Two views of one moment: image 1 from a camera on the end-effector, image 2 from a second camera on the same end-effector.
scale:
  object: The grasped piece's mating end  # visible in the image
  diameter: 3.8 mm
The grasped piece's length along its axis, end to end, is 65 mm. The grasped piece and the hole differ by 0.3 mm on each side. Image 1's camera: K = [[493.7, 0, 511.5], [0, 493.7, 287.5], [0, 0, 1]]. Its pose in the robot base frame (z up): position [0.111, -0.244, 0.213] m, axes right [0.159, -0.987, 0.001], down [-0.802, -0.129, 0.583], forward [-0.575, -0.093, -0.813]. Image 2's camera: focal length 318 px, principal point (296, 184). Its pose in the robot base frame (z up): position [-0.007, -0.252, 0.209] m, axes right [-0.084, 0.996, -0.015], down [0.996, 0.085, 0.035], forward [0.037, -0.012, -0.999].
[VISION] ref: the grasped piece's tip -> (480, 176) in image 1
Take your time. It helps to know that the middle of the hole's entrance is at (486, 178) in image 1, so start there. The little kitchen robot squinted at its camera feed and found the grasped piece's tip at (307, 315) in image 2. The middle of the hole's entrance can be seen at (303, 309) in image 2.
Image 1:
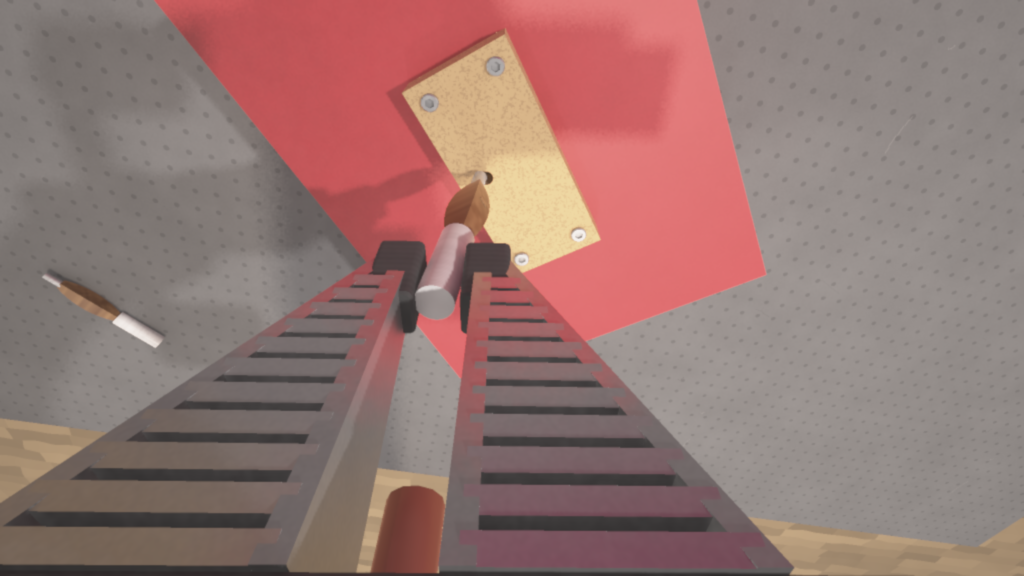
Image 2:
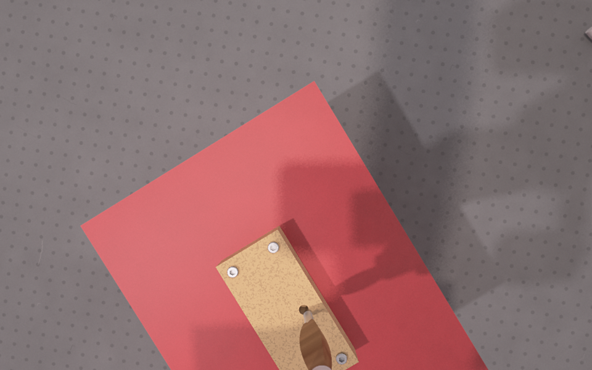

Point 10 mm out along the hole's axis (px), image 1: (484, 192)
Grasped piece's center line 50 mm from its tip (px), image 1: (448, 262)
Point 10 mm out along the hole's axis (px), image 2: (304, 320)
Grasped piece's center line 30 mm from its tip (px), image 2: (317, 358)
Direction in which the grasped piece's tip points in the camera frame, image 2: [-0.07, -0.07, 1.00]
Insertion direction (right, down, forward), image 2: [0.01, -0.04, 1.00]
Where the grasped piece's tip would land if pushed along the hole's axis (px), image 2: (307, 312)
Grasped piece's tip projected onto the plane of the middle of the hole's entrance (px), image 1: (480, 173)
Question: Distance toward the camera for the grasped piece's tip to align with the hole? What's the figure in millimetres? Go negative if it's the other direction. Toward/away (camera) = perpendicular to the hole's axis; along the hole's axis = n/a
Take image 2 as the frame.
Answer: 1.3
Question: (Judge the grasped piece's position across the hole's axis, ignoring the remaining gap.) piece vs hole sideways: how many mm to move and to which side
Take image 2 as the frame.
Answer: 1.6 mm, left
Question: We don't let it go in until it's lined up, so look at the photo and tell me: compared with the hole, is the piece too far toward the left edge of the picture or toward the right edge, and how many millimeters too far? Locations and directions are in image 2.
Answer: Toward the right edge, 1.6 mm
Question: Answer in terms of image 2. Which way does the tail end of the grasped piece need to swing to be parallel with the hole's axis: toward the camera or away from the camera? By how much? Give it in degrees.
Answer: Toward, 2°
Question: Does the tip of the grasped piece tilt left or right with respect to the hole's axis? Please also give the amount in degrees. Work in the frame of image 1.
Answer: Right, 5°
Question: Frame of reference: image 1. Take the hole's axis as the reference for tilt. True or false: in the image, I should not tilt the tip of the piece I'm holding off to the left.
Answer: False
